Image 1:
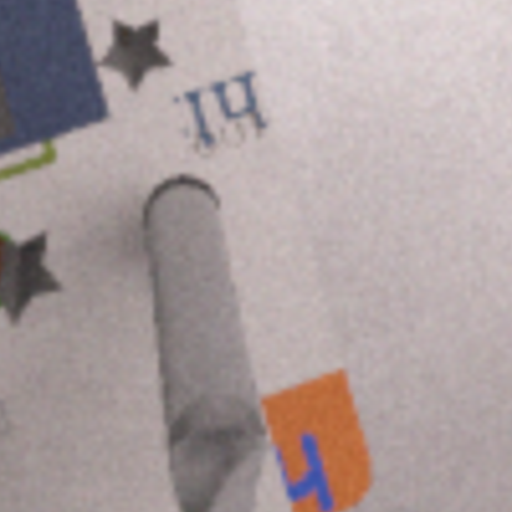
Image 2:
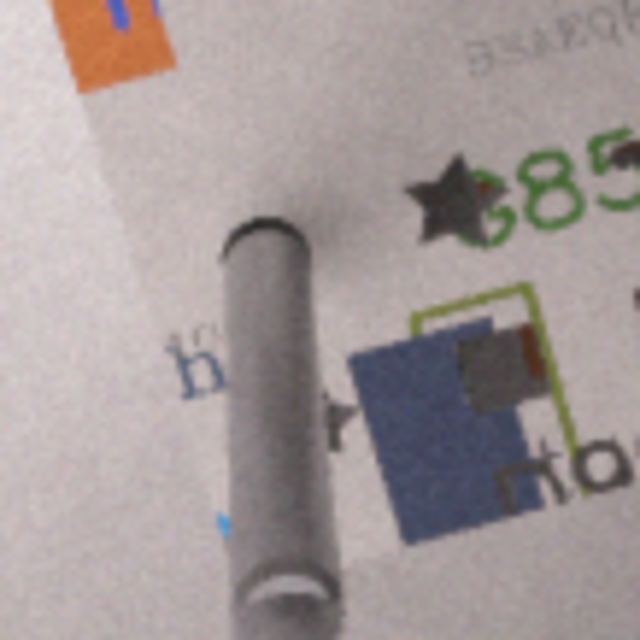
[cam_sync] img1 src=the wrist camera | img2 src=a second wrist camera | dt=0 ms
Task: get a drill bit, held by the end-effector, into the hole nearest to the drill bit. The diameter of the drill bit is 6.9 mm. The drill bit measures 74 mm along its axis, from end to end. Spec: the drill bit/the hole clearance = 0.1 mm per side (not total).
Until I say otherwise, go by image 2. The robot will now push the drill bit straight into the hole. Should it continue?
Yes. It's lined up and straight, so guide it straight in.
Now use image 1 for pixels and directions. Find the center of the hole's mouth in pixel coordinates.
(182, 215)
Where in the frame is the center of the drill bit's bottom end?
(182, 221)
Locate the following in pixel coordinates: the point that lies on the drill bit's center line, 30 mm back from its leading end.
(213, 420)
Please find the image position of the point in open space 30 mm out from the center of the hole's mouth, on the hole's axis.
(210, 409)
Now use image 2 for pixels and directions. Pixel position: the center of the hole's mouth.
(265, 257)
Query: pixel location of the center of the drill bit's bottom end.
(266, 265)
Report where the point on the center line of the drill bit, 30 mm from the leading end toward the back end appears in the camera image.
(285, 569)
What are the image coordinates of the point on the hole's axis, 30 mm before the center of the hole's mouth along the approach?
(286, 557)
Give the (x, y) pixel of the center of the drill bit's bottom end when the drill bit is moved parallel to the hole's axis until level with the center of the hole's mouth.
(266, 256)
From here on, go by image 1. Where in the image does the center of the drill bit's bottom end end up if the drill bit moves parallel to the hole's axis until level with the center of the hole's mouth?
(181, 215)
